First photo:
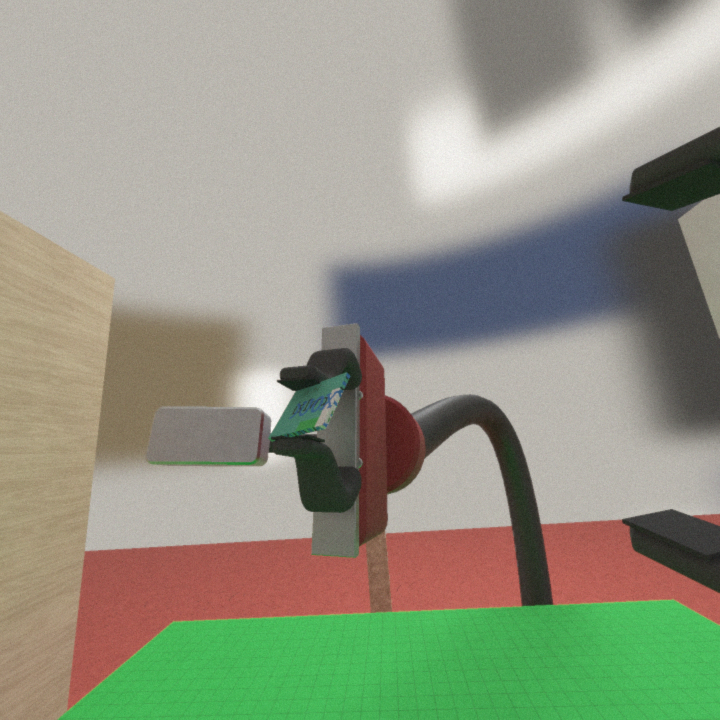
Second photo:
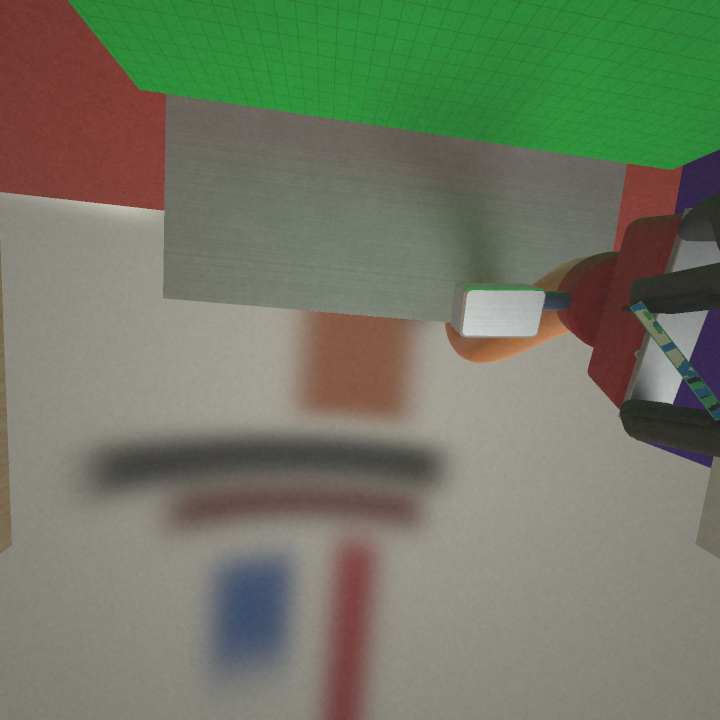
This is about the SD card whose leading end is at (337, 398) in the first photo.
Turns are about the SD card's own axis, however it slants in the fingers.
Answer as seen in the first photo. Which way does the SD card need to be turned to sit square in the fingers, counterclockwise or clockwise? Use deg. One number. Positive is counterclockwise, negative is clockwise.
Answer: 29.1
